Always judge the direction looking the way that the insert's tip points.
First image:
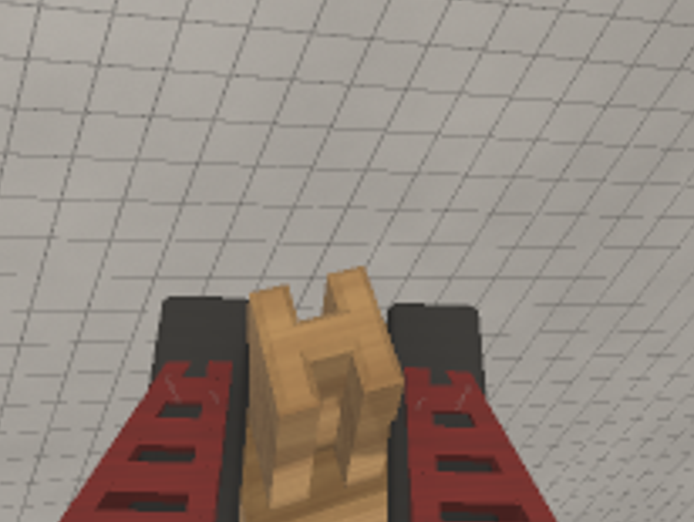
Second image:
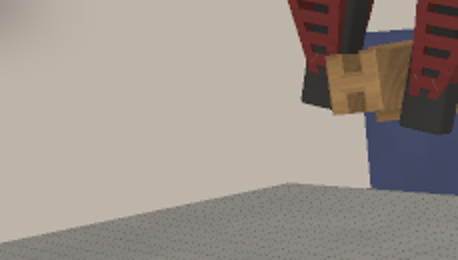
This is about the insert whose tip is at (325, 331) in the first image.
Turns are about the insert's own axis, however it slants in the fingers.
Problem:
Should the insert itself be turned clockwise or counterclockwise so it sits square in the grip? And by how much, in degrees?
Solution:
18° counterclockwise
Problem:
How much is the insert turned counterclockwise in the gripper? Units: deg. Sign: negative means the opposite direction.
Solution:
-18
